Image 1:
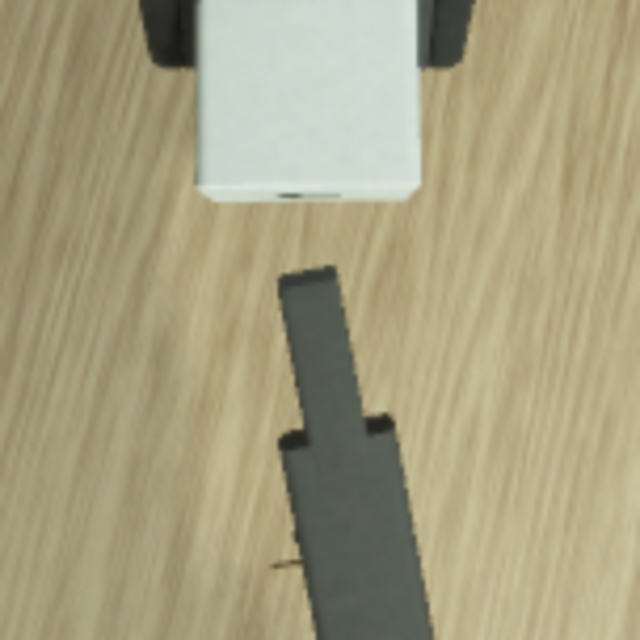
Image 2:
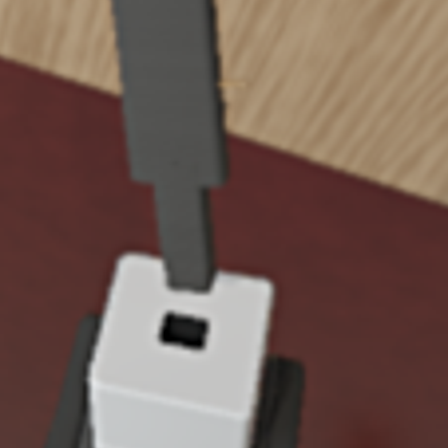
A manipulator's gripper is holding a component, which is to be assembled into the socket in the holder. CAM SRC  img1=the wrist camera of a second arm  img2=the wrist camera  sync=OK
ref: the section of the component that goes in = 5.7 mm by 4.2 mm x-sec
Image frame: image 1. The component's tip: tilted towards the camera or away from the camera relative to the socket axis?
towards

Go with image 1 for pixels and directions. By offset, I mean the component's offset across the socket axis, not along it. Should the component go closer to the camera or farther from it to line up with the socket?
Closer

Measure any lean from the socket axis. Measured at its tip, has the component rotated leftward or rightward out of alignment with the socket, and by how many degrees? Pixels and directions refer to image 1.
Leftward, 10°

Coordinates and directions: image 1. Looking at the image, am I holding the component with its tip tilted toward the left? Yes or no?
Yes

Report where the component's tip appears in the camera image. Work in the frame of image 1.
(307, 276)

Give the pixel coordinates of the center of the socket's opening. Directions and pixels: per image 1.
(308, 195)

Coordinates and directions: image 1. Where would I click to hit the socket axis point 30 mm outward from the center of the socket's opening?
(313, 547)

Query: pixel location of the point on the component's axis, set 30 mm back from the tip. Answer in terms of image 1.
(364, 578)

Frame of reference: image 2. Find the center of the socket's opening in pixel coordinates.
(184, 331)

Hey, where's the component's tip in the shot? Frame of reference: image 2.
(191, 281)

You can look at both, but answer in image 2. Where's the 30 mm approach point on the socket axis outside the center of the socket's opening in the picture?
(188, 189)

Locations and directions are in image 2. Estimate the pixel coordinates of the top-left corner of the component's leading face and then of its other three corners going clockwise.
(172, 267), (219, 272), (211, 296), (163, 291)

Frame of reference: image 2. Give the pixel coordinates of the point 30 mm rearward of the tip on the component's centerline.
(169, 58)

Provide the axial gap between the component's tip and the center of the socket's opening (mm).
7.2 mm

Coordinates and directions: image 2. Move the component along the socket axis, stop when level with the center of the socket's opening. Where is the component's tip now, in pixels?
(190, 312)

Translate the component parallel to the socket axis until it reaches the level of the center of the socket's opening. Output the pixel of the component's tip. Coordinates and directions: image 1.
(306, 196)

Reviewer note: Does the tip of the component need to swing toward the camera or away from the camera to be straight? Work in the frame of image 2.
The tip needs to swing 21° away from the camera.

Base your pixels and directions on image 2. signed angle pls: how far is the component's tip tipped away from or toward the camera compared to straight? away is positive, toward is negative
-21°
